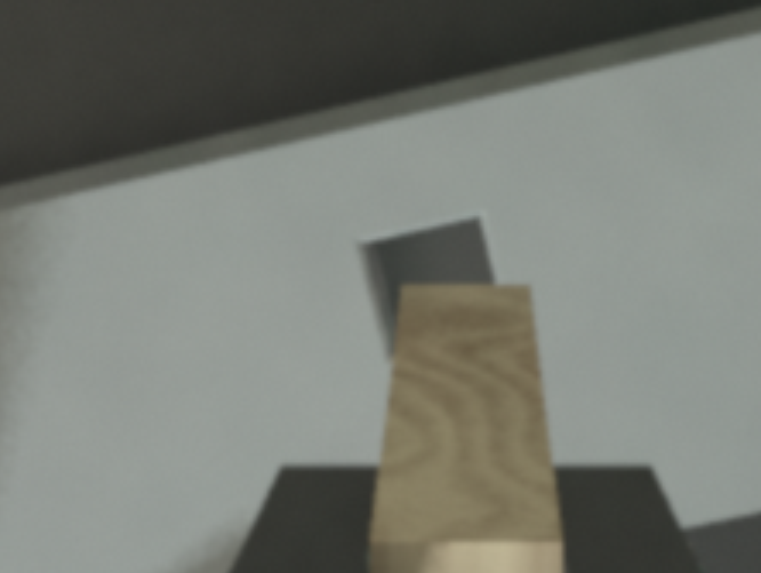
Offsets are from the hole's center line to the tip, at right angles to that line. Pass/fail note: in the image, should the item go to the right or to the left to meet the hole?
To the left

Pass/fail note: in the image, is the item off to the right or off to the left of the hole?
Off to the right

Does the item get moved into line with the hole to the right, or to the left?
left

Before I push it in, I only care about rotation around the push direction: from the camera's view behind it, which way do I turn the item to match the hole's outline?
Counterclockwise

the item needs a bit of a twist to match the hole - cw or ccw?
ccw

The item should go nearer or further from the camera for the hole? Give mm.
Further, 2 mm.

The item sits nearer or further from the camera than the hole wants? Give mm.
Nearer, 2 mm.
